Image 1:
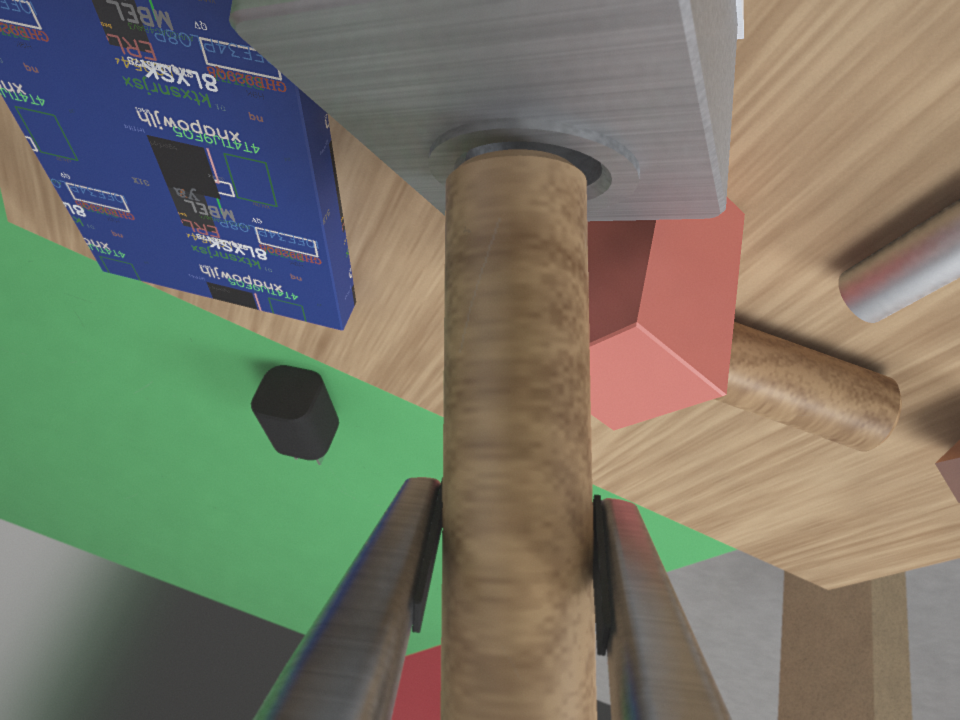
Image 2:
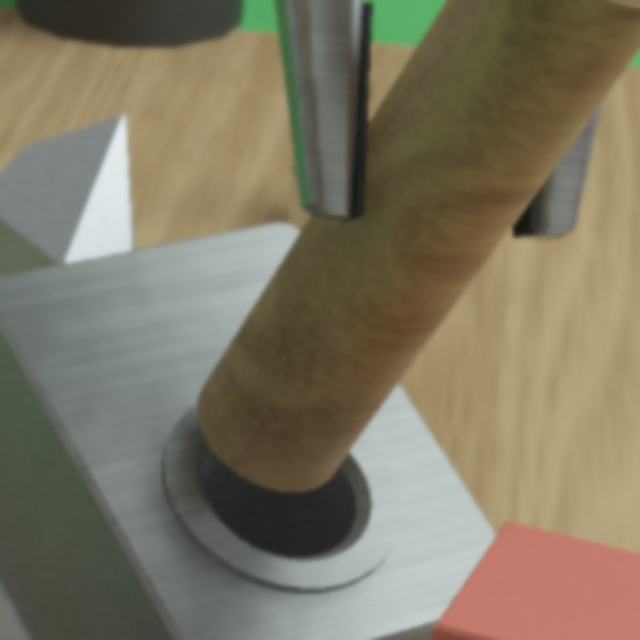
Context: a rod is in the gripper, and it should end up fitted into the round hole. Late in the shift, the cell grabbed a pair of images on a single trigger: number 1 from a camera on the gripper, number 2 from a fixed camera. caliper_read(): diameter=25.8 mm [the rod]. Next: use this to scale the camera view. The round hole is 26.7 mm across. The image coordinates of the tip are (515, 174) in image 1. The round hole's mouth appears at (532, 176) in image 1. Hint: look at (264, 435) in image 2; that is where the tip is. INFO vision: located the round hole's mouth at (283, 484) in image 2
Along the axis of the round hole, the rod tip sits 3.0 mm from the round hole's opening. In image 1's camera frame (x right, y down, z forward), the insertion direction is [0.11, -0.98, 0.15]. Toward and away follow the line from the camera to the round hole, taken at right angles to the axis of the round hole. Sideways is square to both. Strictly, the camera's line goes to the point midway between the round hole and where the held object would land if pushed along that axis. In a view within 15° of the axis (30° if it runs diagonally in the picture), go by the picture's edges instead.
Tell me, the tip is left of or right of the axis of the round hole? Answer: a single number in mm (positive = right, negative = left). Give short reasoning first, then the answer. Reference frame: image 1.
Tip at (515, 174), round hole at (532, 176)
Gap along the axis ≈ 3.0 mm
Pushed straight in, it lands at (517, 158)
Its miss has a component of 16.9 px left
Scale that way ≈ 5.28 px/mm
Offset = 16.9 / 5.28 = 3.2 mm
Answer: -3.2
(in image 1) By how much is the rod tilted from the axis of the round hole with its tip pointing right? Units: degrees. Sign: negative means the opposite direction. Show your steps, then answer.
Tip at (515, 174)
50 mm back along its center line: (516, 447)
If it were straight, that would be at (486, 445)
The difference has a component of 30.9 px right
At about 5.74 px/mm, that's 30.9 / 5.74 = 5.4 mm
Its rear end leans asin(5.4 / 50) = 6° that way, so its tip points left
Answer: -6
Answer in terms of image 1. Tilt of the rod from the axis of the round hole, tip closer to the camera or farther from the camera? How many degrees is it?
0 deg
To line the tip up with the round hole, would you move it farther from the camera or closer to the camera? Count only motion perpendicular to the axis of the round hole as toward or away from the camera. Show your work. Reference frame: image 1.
Image 1: tip at (515, 174), round hole at (532, 176)
Image 2: tip at (264, 435), round hole at (283, 484)
Let g be the gap along the axis, d the offset away from image 1's camera, and s the offset to the right in image 1
s ≈ -3.2 mm
In image 1 it looks -0.1 mm out along the axis: 0.92 g + 0.38 d = -0.1
In image 2 it looks 5.7 mm out along the axis: 0.67 g - 0.64 d + 0.37 s = 5.7
Solving: g = 3.0 mm, d = -7.6 mm
Answer: farther
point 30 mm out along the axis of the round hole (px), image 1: (516, 327)
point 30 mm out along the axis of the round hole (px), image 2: (344, 368)
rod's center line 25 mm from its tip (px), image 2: (329, 339)
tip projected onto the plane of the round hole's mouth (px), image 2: (258, 446)
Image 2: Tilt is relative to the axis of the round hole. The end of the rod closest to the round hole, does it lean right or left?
It leans left.
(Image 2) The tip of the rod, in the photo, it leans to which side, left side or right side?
left
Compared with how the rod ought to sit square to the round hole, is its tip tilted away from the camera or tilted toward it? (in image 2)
Toward it
